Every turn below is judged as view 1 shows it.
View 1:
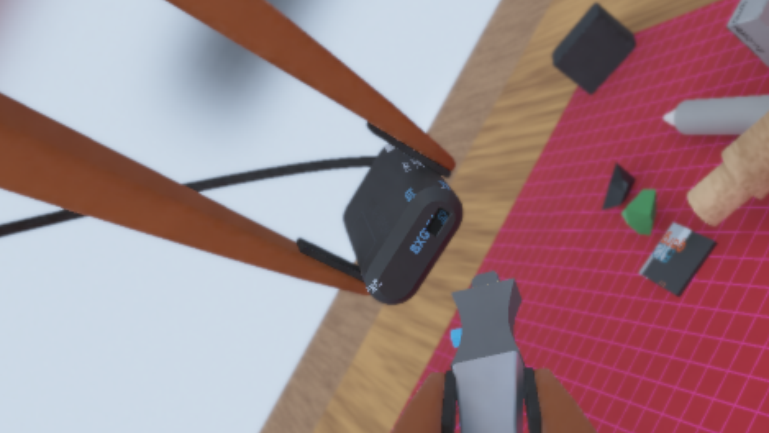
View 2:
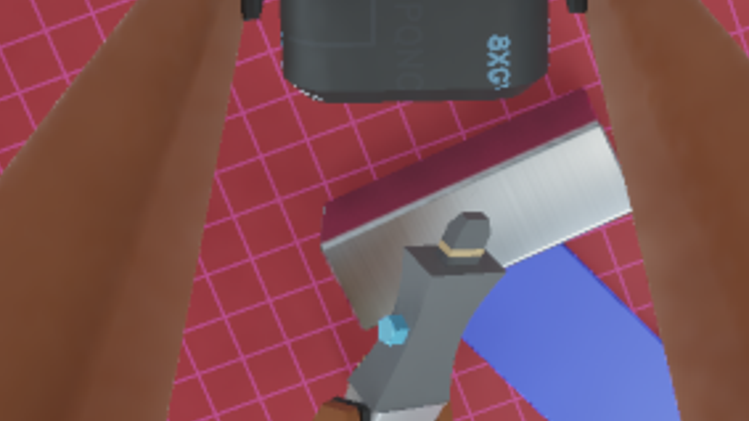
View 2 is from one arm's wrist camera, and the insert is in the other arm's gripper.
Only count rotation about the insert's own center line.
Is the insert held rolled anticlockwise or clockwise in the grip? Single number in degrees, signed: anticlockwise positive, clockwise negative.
15
